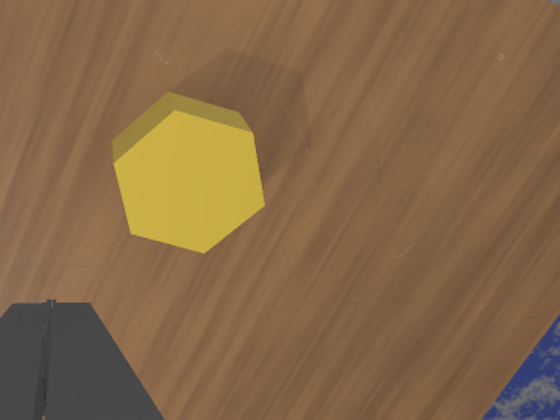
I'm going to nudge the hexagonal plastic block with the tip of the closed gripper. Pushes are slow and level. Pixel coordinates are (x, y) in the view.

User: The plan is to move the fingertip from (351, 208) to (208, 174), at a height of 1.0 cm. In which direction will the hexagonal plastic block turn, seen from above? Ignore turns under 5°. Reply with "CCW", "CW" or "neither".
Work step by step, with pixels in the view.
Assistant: In the view, it goes mostly left.
The center of mass is at (186, 171).
The push's line passes through the center of mass.
Pushing left, through the center of mass, slides it with almost no turn.
Answer: neither
